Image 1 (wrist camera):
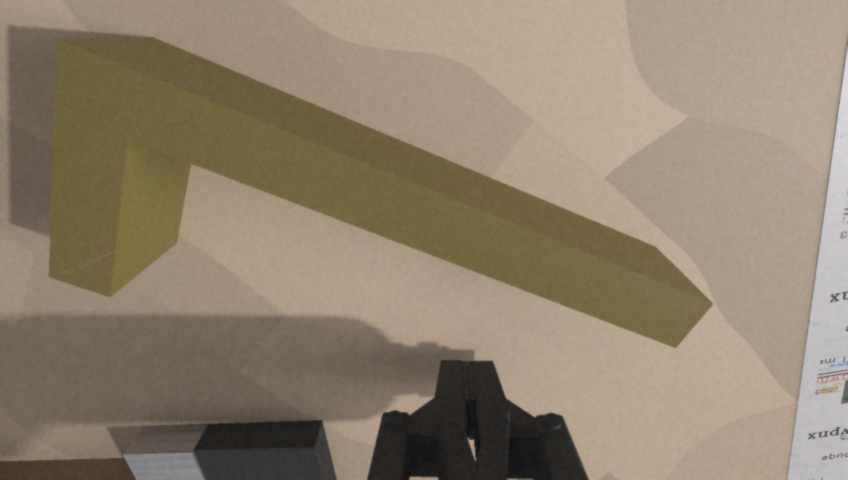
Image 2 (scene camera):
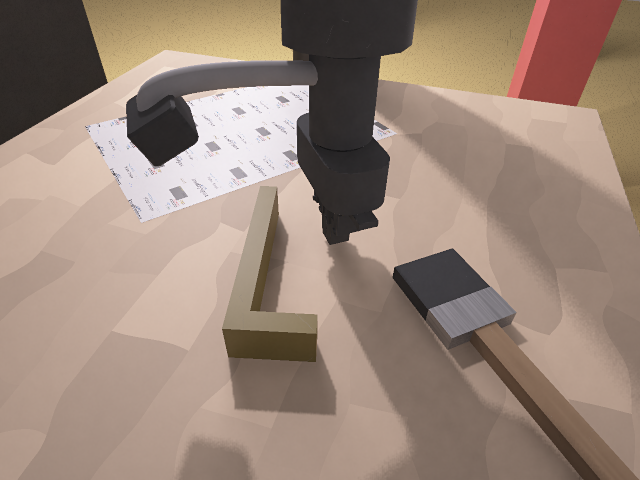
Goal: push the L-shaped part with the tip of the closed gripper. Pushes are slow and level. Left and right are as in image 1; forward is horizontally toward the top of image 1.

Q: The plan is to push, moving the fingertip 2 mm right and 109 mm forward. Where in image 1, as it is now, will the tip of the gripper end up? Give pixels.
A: [493, 19]

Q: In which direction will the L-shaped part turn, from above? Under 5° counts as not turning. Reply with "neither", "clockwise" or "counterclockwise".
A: counterclockwise
